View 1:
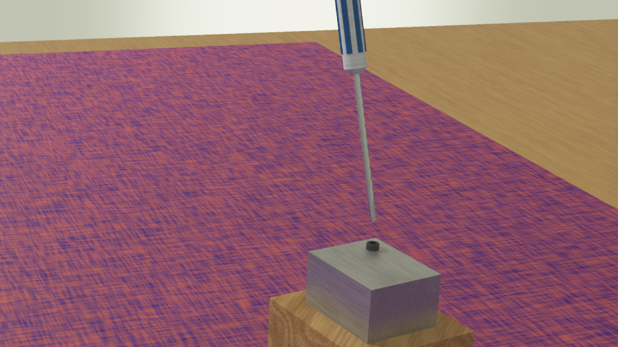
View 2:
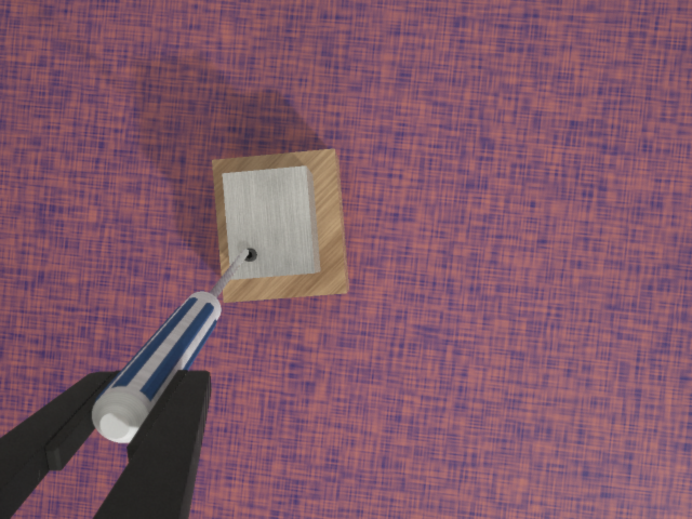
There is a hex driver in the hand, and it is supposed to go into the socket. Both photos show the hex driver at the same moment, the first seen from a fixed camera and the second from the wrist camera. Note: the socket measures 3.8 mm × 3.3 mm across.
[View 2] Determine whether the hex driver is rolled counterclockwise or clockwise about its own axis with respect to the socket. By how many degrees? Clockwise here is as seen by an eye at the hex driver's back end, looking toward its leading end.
Unclear from this view: somewhere between 33 degrees clockwise and 6 degrees counterclockwise. A closer look or another angle would help.
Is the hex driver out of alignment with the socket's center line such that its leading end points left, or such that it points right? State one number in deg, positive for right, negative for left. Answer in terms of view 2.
-4
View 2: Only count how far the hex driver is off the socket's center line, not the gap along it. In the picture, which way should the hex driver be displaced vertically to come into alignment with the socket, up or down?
Down
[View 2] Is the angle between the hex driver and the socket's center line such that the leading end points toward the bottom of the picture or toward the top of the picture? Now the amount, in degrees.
up, 14 degrees
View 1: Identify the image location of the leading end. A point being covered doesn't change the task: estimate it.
(373, 221)
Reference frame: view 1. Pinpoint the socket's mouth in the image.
(372, 242)
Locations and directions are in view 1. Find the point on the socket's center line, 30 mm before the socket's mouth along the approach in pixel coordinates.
(377, 184)
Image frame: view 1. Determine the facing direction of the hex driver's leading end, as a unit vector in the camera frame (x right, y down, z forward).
[0.12, 0.98, 0.14]
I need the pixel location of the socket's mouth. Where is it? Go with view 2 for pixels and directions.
(248, 254)
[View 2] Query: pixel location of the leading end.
(245, 251)
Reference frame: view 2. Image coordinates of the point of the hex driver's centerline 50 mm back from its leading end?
(220, 284)
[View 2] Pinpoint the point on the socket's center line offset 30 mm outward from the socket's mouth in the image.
(231, 254)
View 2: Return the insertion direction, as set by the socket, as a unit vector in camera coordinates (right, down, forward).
[0.05, -0.01, 1.00]
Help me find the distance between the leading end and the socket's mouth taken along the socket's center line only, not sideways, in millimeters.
12 mm
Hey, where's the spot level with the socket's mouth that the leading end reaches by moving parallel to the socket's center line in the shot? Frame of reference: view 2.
(252, 251)
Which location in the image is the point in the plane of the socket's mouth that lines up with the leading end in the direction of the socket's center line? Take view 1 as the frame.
(371, 244)
